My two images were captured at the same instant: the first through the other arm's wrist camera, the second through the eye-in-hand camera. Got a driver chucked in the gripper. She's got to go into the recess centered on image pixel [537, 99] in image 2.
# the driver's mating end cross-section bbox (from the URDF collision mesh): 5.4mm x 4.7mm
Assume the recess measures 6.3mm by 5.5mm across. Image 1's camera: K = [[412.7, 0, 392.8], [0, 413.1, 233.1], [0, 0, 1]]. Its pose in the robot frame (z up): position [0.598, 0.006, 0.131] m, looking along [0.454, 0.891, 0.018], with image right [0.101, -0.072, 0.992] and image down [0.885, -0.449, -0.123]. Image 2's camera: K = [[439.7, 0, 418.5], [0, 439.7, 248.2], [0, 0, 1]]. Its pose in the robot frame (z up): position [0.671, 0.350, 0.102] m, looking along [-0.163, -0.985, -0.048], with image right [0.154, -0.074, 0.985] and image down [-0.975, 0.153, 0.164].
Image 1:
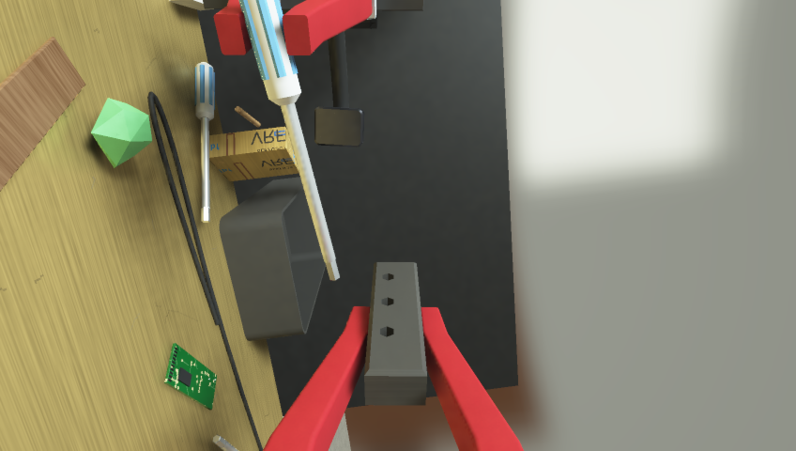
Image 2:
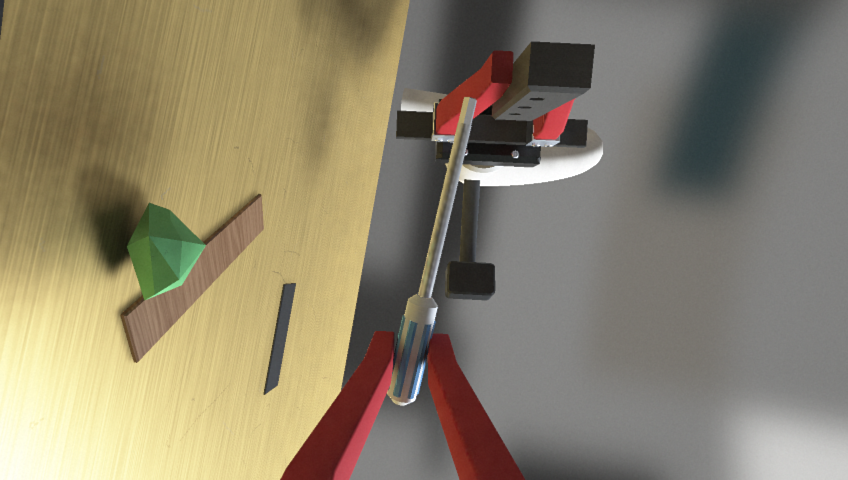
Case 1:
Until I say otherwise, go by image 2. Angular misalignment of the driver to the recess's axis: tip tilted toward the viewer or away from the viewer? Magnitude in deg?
2.1° away
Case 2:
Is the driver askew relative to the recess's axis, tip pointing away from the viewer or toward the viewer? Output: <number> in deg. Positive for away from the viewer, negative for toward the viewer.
2.1
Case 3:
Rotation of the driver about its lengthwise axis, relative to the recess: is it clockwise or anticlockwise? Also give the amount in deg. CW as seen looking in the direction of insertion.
Hard to tell from this view: somewhere between 10.0° clockwise and 23.0° anticlockwise. I'd look again from closer, or from another side.
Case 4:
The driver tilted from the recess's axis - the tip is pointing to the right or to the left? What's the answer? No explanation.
right
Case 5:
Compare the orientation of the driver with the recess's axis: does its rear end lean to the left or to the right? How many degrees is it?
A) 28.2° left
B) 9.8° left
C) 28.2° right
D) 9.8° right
B
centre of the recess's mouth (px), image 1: x=388, y=276
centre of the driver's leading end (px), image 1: x=334, y=278
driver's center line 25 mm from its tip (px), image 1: x=322, y=230
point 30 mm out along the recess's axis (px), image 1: x=388, y=219
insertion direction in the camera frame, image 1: [-0.01, 0.89, 0.45]
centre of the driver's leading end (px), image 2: x=470, y=98
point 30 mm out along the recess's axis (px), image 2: x=530, y=178
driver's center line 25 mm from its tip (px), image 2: x=455, y=162
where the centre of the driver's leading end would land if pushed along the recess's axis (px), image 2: x=470, y=97
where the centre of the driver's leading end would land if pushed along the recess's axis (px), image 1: x=334, y=278
